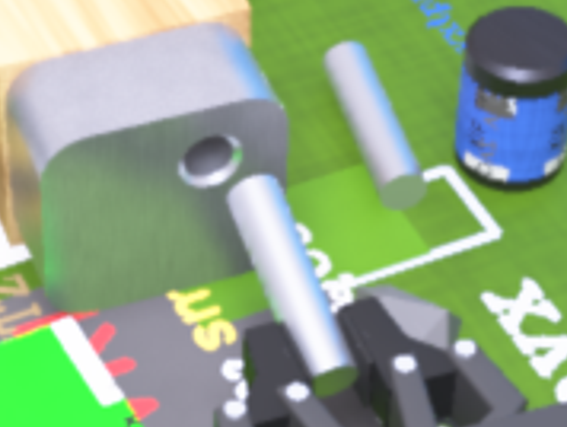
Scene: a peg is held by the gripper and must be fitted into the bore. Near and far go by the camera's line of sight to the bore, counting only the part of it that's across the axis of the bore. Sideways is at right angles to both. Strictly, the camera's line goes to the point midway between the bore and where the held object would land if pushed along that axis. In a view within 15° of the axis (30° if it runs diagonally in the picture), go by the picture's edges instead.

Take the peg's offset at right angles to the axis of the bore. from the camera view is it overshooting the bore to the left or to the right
to the right
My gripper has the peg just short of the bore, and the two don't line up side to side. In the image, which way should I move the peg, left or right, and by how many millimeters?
Left, 5.6 mm
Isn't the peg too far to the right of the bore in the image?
Yes
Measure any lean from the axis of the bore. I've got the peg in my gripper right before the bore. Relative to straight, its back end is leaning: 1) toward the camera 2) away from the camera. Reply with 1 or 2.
2
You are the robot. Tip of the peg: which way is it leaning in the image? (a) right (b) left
a
